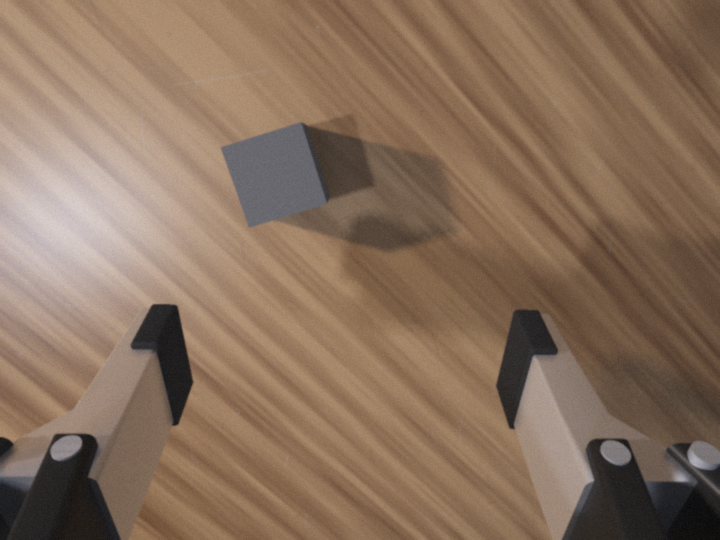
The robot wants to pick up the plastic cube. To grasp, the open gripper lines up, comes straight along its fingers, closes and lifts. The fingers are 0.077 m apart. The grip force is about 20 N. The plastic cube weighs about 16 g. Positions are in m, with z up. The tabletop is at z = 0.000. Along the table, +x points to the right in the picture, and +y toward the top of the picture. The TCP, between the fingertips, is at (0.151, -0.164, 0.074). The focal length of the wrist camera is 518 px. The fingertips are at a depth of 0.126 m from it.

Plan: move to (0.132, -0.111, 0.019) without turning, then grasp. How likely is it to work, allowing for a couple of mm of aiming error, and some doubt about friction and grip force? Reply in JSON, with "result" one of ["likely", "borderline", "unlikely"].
{"result": "likely"}

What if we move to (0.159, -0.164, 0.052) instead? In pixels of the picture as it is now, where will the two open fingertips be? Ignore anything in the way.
(237, 316) and (507, 320)
